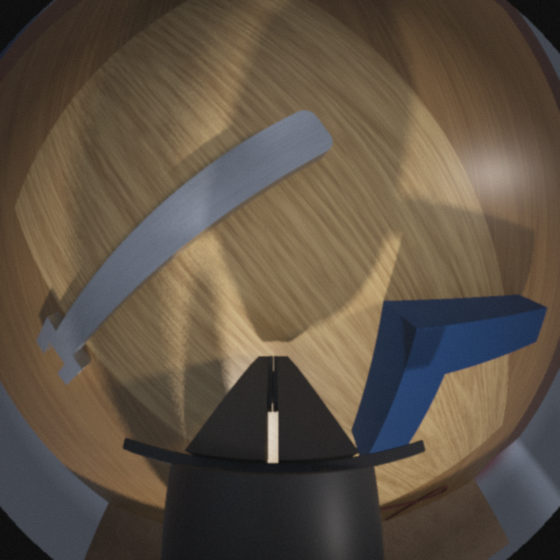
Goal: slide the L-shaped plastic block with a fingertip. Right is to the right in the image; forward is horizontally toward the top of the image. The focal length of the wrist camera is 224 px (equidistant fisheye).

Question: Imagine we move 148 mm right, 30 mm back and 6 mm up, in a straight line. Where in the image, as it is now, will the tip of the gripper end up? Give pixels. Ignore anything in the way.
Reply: [473, 374]

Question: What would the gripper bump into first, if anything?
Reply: The L-shaped plastic block
